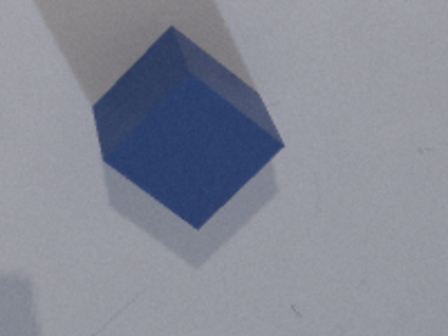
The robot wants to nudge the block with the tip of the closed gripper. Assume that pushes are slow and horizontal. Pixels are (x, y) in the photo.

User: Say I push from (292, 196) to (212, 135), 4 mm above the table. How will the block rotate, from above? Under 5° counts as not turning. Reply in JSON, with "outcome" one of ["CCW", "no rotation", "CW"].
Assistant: {"outcome": "no rotation"}
